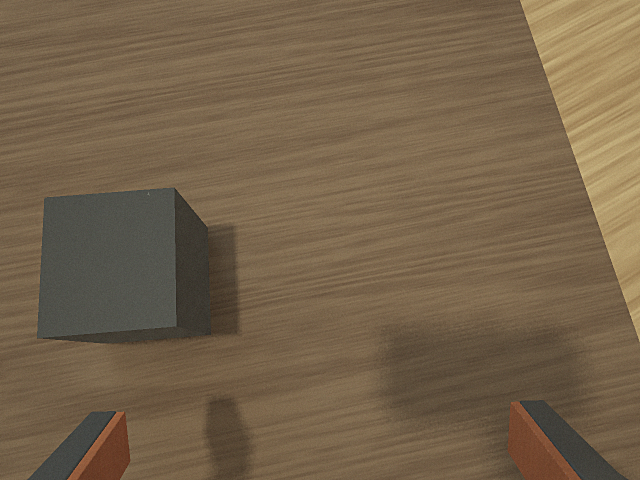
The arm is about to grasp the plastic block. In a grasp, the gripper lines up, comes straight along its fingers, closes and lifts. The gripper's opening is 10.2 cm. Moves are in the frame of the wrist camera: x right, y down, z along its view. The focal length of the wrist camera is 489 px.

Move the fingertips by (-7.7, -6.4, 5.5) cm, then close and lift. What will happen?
It's held firmly, and lifts cleanly.
